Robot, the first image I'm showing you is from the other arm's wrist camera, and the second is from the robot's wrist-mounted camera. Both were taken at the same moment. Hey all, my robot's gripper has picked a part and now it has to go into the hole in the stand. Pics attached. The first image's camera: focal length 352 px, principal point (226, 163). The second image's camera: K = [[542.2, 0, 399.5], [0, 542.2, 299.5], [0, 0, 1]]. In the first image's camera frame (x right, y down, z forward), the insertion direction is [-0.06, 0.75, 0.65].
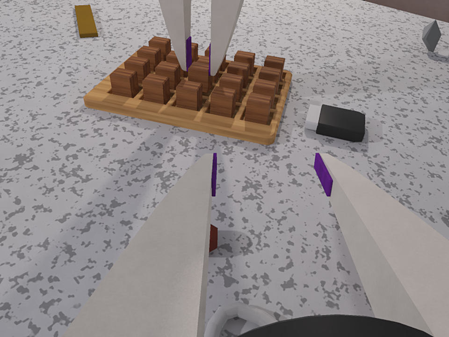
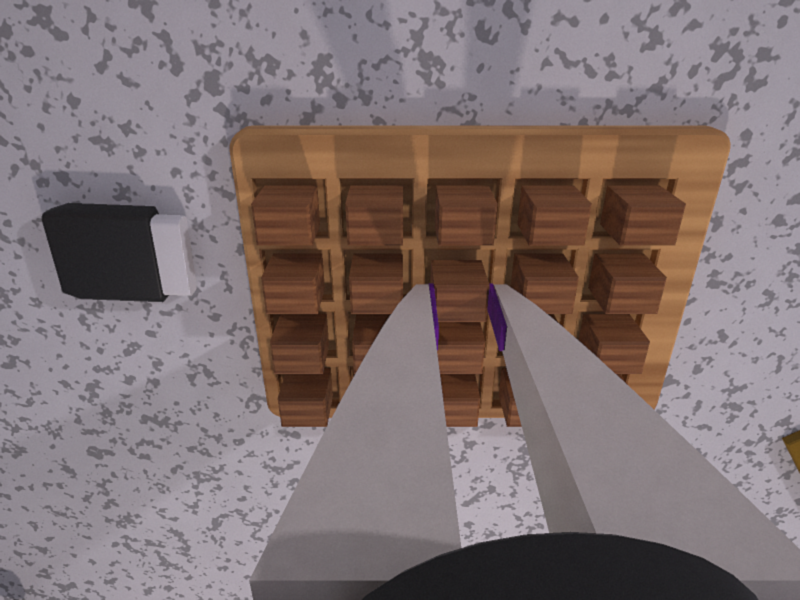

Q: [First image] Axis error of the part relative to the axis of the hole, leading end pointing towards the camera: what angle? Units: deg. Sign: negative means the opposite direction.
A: 0
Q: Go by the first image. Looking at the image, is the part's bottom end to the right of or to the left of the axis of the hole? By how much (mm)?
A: right, 1 mm
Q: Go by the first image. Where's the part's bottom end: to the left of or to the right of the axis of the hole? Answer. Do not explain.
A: right
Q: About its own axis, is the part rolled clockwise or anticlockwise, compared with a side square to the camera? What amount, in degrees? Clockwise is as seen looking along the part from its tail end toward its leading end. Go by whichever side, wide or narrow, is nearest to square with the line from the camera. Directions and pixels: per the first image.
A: clockwise, 18°
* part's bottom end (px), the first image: (200, 88)
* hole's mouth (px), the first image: (199, 88)
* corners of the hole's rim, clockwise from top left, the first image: (190, 80), (215, 85), (208, 96), (182, 91)
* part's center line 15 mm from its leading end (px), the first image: (200, 73)
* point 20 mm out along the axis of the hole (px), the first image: (199, 67)
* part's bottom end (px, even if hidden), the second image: (455, 276)
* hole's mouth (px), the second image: (458, 275)
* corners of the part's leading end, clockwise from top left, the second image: (433, 261), (478, 261), (476, 291), (432, 291)
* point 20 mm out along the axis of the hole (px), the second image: (464, 301)
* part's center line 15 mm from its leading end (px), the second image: (459, 295)
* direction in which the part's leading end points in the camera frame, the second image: [0.00, -0.48, 0.88]
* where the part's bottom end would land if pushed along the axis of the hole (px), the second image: (455, 276)
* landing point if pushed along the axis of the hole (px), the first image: (200, 88)
